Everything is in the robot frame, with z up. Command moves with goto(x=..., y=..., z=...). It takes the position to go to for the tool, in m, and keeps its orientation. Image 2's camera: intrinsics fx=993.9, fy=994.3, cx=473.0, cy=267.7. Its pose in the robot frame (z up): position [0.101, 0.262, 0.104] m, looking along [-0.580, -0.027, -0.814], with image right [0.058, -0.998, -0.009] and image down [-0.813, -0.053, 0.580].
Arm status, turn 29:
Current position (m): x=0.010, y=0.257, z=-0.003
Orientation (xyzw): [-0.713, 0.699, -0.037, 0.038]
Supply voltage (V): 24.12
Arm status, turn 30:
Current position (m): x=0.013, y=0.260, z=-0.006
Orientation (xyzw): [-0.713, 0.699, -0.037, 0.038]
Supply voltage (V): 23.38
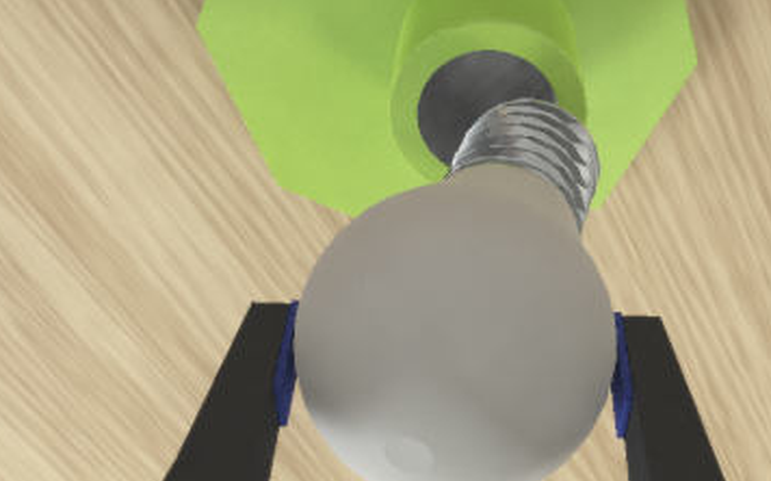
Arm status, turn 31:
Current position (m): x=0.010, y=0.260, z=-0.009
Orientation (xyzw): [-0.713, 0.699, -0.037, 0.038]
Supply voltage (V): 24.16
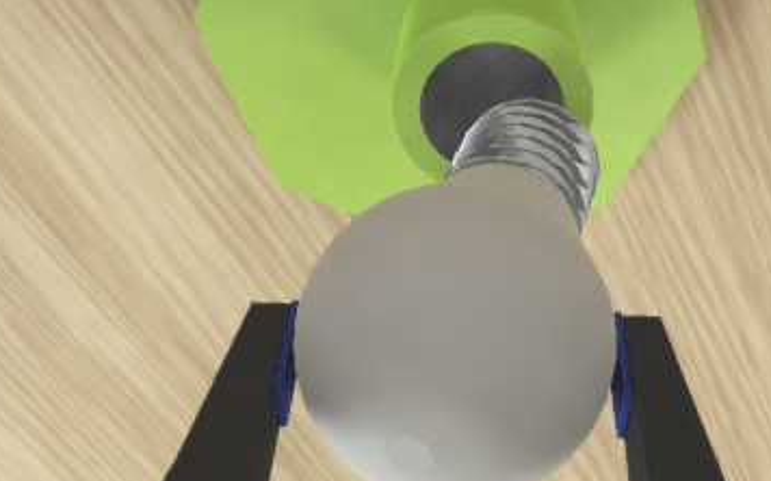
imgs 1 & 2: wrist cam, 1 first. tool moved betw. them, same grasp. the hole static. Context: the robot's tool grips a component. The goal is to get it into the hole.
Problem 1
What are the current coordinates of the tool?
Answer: x=0.010, y=0.260, z=-0.009
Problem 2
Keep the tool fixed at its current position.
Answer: goto(x=0.010, y=0.260, z=-0.009)
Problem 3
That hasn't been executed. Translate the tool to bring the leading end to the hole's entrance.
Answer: goto(x=0.018, y=0.268, z=-0.012)
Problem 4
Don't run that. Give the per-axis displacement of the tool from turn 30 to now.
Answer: x=-0.003, y=0.000, z=-0.003
